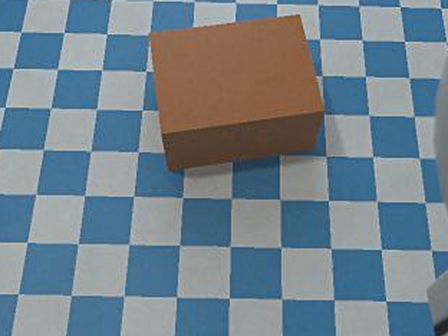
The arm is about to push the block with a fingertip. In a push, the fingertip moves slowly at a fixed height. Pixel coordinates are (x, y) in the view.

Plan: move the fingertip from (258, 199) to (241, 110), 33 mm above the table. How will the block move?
It slides along with almost no turn.
